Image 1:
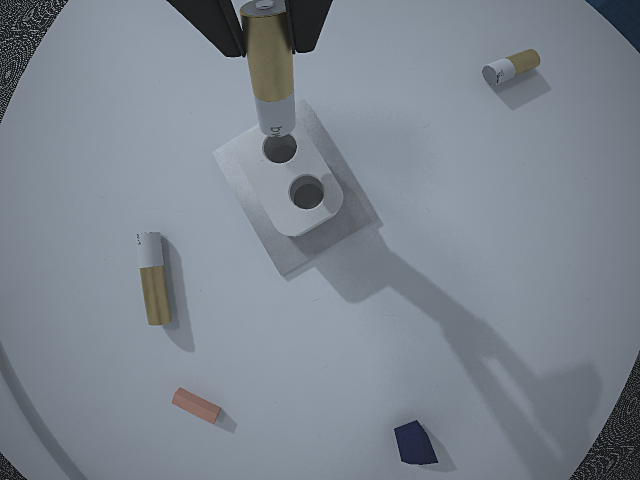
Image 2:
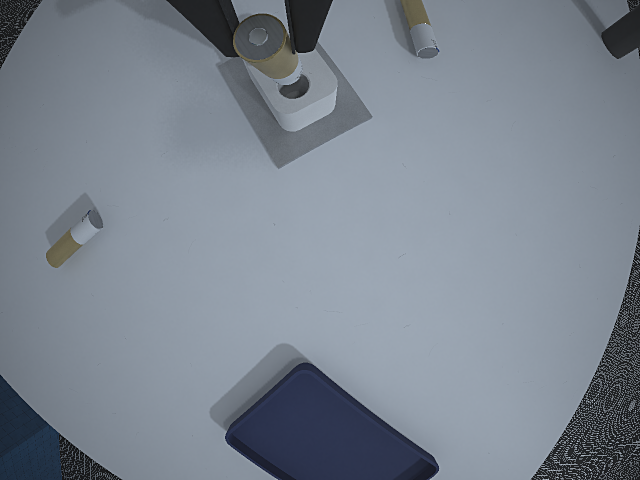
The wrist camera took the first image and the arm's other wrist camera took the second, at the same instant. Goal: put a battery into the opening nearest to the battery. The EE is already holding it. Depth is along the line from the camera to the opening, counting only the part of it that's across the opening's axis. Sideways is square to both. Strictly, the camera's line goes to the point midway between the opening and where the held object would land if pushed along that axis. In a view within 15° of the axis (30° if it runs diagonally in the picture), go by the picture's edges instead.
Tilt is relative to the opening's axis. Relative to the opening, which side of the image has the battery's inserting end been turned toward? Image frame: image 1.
Left
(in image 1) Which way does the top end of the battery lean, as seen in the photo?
Right
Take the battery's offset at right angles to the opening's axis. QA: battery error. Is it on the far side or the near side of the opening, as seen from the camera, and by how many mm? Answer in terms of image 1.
Far side, 3.3 mm
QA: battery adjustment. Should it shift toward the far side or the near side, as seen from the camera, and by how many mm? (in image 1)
Near side, 3.3 mm
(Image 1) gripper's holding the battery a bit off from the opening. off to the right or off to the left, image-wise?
to the right
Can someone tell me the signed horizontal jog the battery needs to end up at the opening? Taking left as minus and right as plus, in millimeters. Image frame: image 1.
-3.3 mm
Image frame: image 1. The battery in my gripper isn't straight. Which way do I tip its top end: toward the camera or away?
Toward the camera.
